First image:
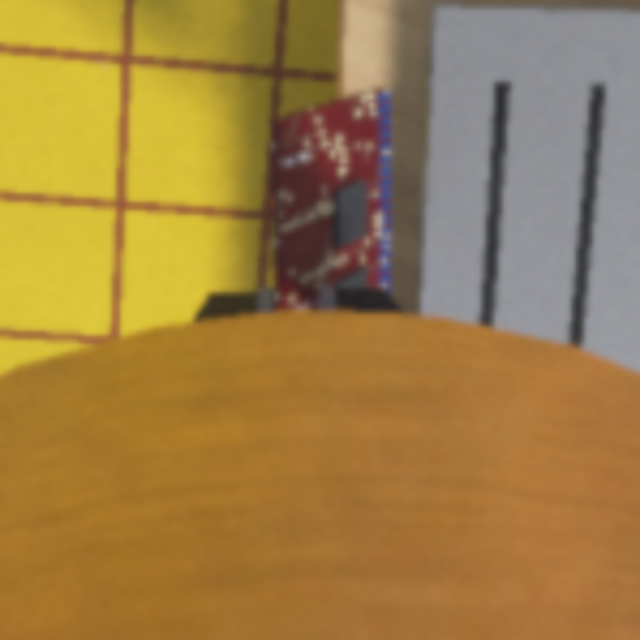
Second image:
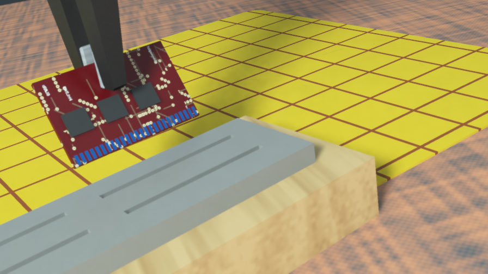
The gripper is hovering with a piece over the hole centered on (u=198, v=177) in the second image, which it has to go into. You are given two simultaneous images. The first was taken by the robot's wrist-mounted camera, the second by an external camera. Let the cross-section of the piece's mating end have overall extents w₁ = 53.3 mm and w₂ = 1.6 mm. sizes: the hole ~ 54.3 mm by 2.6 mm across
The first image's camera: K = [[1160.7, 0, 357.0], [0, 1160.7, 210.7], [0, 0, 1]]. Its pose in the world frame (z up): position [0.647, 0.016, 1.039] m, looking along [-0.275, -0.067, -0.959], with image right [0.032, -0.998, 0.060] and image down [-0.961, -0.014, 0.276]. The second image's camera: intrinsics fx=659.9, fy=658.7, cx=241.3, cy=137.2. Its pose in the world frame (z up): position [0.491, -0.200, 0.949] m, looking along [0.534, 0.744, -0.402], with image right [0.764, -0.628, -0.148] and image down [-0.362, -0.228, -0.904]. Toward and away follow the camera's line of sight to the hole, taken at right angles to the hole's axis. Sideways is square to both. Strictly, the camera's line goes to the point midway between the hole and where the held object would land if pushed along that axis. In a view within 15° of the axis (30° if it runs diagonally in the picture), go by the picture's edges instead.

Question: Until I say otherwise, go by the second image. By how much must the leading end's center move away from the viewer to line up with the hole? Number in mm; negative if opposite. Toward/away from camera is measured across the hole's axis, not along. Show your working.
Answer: The second image: leading end at (140, 140), hole at (198, 177)
The first image: leading end at (386, 247), hole at (584, 242)
Let g be the gap along the axis, d the offset away from the second image's camera, and s the offset to the right in the second image
s ≈ -16.2 mm
In the second image it looks 16.8 mm out along the axis: 0.9 g + 0.44 d + 0.02 s = 16.8
In the first image it looks -19.2 mm out along the axis: 0.39 g - 0.87 d - 0.31 s = -19.2
Solving: g = 4.4 mm, d = 29.8 mm
Answer: -29.8

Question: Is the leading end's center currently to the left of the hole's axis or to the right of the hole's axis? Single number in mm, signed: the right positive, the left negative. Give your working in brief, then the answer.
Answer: Leading end at (140, 140), hole at (198, 177)
Gap along the axis ≈ 4.3 mm
Pushed straight in, it lands at (143, 151)
Its miss has a component of 47.7 px to the left
Scale that way ≈ 2.95 px/mm
Offset = 47.7 / 2.95 = 16.2 mm
Answer: -16.2

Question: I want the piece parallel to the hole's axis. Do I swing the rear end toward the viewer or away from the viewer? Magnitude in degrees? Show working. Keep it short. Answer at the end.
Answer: If it were straight, the piece would be seen about 68° from end-on
It's seen about 97° from end-on
Its rear end leans 97 - 68 = 29° away from the viewer, so its leading end points toward the viewer
Answer: 29 degrees toward

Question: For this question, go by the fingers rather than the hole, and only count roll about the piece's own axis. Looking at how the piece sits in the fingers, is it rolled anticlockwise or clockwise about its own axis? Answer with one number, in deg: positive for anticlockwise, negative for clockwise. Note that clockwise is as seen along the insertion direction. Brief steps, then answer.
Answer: Across its leading end, its midline runs from (76, 168) to (197, 116)
Square in the fingers, that would run from (76, 167) to (197, 116)
So it's rolled about 0°
Answer: 0

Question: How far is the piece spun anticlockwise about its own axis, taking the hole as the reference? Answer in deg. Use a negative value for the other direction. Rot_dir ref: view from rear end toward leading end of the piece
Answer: 3

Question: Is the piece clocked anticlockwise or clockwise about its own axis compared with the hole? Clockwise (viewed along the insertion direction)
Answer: anticlockwise

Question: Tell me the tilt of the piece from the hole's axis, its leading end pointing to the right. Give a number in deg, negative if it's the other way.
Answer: 15

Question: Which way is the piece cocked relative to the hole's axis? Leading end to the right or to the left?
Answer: right
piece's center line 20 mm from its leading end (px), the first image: (324, 281)
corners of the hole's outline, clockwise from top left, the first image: (591, 83), (606, 83), (578, 389), (564, 389)
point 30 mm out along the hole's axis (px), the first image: (636, 305)
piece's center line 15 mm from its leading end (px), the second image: (121, 103)
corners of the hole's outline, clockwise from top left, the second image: (123, 211), (258, 145), (263, 146), (127, 214)
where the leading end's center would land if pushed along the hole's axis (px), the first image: (384, 239)
